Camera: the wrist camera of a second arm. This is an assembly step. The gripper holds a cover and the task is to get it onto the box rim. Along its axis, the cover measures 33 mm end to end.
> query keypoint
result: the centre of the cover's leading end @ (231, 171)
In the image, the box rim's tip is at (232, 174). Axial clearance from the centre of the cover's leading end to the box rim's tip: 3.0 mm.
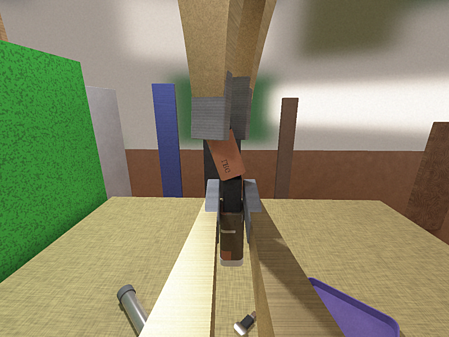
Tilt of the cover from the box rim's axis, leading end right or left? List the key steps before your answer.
Leading end at (231, 171)
20 mm back along its center line: (221, 144)
If it were straight, that would be at (231, 142)
The difference has a component of 9.8 px left
At about 1.52 px/mm, that's 9.8 / 1.52 = 6.4 mm
Its back end leans asin(6.4 / 20) = 19° that way, so its leading end points right
Final answer: Right
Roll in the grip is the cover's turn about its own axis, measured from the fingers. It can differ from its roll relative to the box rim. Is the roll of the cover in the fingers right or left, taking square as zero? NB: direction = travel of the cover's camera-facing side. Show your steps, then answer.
Across its leading end, its midline runs from (219, 175) to (242, 167)
Square in the fingers, that would run from (220, 173) to (242, 169)
So it's rolled about 26° right
Final answer: Right
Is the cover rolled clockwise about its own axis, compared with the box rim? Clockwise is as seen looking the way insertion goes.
No
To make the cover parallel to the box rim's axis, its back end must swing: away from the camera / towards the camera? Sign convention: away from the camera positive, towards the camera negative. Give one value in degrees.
1
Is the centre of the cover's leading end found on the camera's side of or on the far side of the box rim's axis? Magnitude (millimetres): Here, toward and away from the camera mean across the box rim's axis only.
Can't tell exactly from this view: somewhere between 6.0 mm to the camera's side and 4.0 mm to the far side. I'd look again from closer, or from another side.
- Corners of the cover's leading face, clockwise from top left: (218, 170), (239, 163), (246, 172), (221, 182)
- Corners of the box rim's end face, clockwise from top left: (223, 170), (239, 170), (242, 180), (222, 180)
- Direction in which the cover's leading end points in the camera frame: [0.32, 0.91, 0.27]
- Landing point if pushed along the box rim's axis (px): (231, 175)
